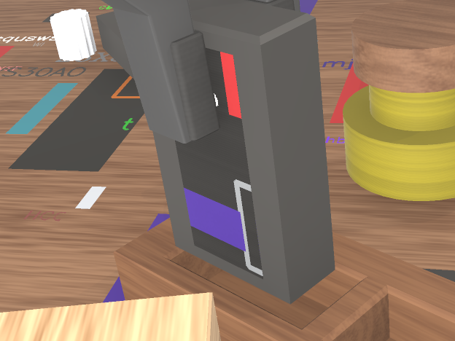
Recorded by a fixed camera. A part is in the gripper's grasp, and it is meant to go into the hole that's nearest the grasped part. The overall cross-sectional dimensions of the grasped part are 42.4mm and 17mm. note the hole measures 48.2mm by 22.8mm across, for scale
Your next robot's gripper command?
It's lined up and straight, so slide it straight in.

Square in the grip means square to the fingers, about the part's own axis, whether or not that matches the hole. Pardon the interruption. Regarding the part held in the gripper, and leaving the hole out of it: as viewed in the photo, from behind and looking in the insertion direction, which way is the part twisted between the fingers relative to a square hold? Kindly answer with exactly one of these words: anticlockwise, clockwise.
anticlockwise

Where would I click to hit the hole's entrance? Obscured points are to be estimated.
[261, 266]

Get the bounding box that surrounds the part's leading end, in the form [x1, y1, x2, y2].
[182, 224, 328, 303]

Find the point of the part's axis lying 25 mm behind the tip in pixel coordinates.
[241, 180]

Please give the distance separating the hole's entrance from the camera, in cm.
22.1 cm

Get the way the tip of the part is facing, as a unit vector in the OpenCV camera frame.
[0.12, 0.84, 0.53]

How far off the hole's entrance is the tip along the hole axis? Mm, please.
1.1 mm

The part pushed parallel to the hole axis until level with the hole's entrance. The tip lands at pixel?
[253, 264]
